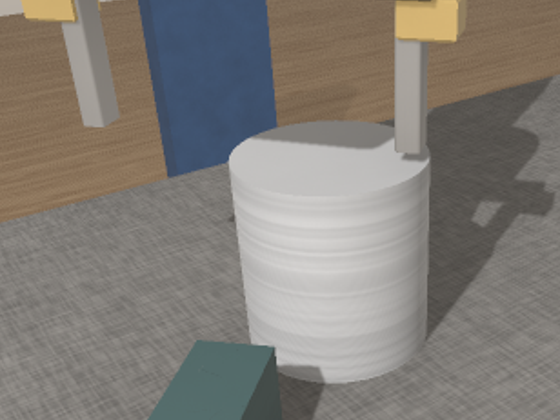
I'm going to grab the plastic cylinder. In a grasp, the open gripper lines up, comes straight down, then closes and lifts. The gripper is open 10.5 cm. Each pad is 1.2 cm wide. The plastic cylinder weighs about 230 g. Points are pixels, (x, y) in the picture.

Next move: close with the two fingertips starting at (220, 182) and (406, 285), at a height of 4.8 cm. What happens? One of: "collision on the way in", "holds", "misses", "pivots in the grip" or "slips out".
holds
